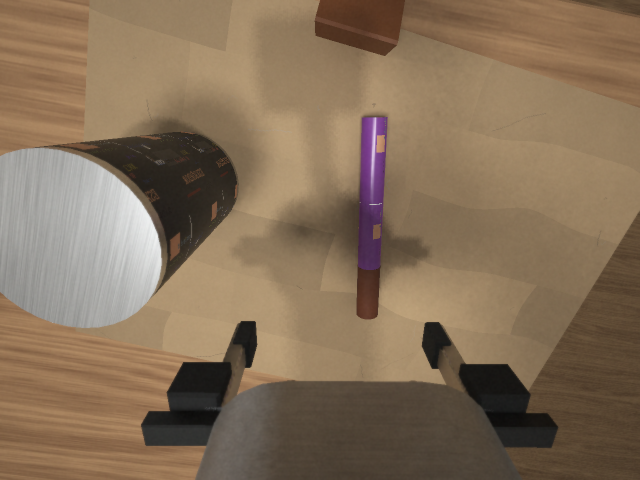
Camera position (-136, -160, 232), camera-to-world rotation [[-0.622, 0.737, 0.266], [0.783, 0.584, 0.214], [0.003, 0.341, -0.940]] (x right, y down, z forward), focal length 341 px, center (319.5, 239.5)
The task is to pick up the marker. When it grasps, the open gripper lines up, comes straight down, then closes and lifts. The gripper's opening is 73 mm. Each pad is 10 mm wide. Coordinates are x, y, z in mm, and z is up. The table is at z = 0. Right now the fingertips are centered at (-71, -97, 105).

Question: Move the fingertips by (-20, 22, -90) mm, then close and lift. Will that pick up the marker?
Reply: No

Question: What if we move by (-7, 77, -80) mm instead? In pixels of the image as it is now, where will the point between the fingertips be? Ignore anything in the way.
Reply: (424, 317)

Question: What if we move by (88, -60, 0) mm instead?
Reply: (121, 390)

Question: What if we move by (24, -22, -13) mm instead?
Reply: (271, 326)

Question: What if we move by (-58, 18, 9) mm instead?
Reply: (473, 271)

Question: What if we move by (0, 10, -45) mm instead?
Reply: (349, 296)

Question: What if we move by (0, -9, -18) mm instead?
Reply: (323, 302)

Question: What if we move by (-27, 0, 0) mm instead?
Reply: (380, 291)

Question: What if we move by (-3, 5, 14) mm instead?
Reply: (356, 356)
